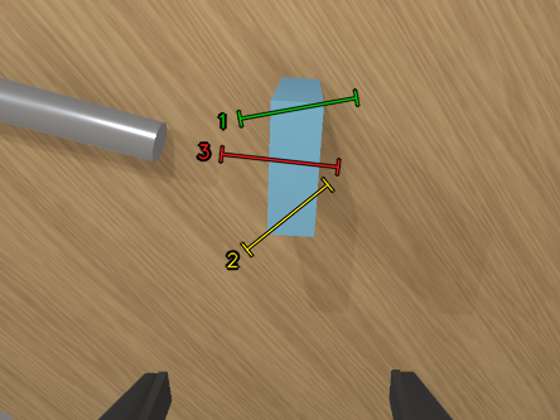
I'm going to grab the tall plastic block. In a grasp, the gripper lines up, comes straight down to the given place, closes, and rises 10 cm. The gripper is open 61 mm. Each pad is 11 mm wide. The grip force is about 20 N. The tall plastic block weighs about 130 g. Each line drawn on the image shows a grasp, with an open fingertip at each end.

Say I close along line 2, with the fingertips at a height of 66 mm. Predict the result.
It slips out as the fingers close.
